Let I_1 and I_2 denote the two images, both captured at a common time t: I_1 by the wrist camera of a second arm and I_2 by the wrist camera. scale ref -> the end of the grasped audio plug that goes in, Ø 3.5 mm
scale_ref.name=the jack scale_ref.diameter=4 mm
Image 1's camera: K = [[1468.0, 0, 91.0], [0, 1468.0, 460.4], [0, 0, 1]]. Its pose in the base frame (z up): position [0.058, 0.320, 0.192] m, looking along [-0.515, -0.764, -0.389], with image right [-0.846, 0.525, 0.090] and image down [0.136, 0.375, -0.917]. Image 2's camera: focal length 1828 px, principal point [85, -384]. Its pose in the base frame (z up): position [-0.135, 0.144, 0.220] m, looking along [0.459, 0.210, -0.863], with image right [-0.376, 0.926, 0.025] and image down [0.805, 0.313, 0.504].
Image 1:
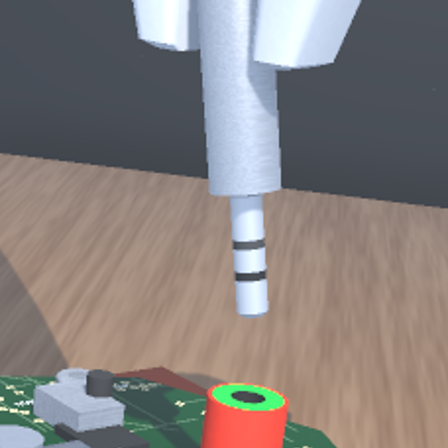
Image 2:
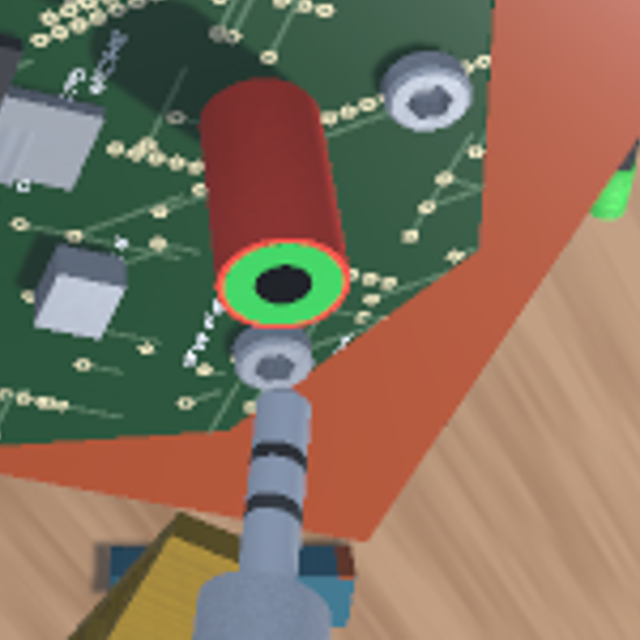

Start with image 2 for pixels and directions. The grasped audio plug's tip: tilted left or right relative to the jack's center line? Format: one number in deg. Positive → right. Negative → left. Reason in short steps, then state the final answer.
Tip at [284, 399]
10 mm back along its center line: [270, 545]
If it were straight, that would be at [304, 545]
The difference has a component of 33.8 px left
At about 16.65 px/mm, that's 33.8 / 16.65 = 2.0 mm
Its rear end leans asin(2.0 / 10) = 12° that way, so its tip points right
So: 12
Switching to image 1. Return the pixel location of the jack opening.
[248, 397]
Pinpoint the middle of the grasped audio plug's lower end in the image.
[252, 315]
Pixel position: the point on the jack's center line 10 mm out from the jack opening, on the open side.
[259, 313]
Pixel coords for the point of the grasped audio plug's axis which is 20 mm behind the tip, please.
[242, 134]
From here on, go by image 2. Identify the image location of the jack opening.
[283, 284]
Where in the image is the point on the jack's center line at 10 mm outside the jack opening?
[301, 411]
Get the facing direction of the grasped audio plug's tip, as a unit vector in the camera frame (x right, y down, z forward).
[0.18, -0.52, 0.84]
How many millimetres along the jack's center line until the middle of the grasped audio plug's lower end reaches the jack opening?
9.4 mm
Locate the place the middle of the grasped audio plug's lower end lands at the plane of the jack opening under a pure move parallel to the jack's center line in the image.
[268, 280]
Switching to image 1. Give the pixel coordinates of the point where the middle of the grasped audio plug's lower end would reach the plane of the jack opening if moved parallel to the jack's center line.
[242, 393]
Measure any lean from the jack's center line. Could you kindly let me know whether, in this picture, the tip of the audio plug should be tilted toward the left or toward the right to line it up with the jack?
The tip should be tilted toward the left.
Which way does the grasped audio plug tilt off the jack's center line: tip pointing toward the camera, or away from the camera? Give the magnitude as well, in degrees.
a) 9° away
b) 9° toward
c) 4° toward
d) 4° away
c
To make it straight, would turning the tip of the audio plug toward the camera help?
No
